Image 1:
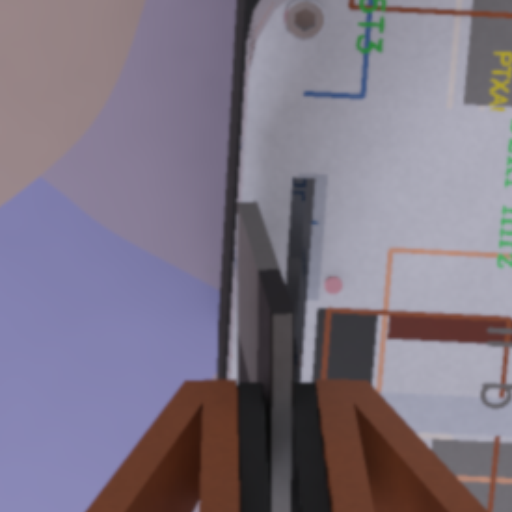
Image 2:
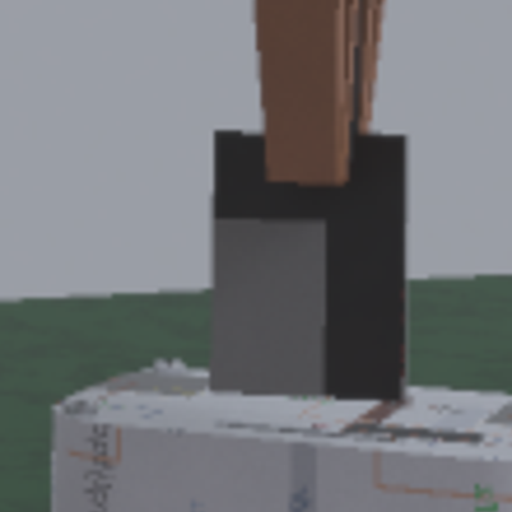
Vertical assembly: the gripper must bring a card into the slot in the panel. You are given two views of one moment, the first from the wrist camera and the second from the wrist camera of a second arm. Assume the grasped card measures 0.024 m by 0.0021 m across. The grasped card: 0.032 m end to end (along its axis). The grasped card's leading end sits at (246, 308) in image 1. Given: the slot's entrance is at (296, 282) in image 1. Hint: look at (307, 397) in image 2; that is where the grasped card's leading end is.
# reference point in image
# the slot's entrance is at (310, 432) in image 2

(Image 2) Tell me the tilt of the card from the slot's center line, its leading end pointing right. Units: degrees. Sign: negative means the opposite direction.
0
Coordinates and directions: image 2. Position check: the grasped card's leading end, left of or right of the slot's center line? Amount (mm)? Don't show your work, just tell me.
left, 0.4 mm
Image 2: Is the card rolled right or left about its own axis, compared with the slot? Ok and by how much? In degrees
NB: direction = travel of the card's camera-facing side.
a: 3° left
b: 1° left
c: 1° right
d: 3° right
d
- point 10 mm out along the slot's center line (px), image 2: (311, 351)
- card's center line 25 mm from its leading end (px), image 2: (309, 189)
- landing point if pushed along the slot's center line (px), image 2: (306, 441)
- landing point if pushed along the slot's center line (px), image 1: (246, 289)
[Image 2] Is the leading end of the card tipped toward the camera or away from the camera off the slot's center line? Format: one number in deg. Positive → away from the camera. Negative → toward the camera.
-5
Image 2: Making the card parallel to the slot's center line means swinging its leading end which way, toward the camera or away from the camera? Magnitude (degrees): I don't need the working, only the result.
away, 5°
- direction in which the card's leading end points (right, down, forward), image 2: [-0.02, 0.99, -0.14]
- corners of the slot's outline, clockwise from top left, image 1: (292, 177), (315, 178), (300, 384), (278, 383)
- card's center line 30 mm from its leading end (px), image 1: (279, 430)
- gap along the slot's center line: 5.3 mm
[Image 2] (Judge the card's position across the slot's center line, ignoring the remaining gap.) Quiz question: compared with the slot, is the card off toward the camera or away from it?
Toward it
